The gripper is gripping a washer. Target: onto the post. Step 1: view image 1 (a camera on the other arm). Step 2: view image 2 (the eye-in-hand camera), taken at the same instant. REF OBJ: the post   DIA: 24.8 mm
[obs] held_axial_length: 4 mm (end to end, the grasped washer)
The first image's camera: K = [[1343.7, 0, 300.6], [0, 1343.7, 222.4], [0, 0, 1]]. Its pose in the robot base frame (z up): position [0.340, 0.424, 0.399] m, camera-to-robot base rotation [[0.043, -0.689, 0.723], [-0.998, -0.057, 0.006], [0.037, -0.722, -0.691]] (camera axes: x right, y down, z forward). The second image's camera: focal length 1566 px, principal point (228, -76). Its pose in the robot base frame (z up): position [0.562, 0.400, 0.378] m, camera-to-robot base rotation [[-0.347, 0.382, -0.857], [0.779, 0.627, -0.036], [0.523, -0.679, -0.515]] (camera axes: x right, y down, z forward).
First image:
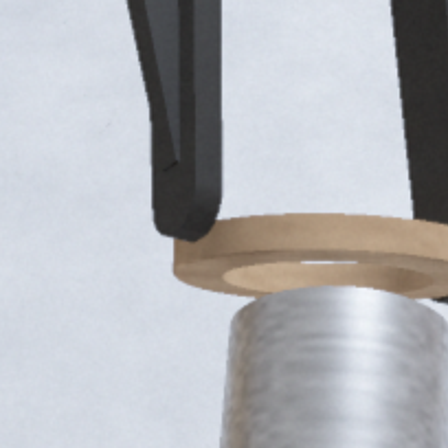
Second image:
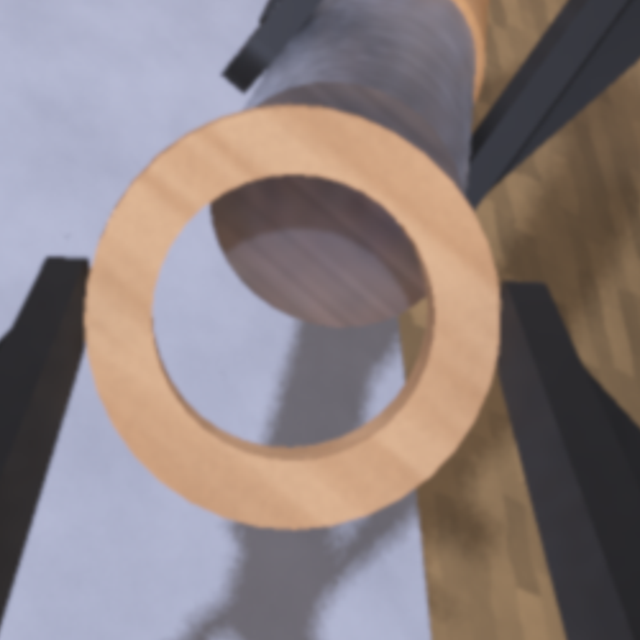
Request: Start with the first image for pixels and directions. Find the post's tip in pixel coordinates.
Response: (340, 335)

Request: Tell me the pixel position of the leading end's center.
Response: (328, 280)

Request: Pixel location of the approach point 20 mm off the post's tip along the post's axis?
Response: (347, 180)

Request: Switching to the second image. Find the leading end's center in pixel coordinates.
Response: (290, 307)

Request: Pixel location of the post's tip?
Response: (335, 205)

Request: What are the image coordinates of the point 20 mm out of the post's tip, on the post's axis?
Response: (309, 285)

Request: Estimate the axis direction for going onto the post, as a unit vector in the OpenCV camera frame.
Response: [0.17, -0.16, 0.97]

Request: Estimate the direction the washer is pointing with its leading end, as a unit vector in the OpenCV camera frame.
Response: [-0.04, 0.05, 1.00]

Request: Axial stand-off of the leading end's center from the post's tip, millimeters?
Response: 10.1 mm

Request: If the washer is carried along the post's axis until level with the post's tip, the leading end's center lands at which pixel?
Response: (304, 266)

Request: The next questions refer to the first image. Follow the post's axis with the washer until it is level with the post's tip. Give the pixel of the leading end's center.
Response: (324, 358)

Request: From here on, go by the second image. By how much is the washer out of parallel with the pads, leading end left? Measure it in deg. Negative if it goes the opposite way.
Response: 4

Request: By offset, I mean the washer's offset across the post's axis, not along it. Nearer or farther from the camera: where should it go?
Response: nearer

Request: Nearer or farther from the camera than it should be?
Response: farther

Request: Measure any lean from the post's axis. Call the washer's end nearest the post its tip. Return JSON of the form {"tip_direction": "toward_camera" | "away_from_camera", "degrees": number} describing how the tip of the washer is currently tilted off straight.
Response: {"tip_direction": "away_from_camera", "degrees": 15}

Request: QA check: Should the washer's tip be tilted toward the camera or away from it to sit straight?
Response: The tip should be tilted 15° toward the camera.

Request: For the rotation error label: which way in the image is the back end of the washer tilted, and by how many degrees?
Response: Right, 8°

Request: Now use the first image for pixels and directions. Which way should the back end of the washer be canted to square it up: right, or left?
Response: It should be canted right.

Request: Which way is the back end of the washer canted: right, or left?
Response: It's canted left.
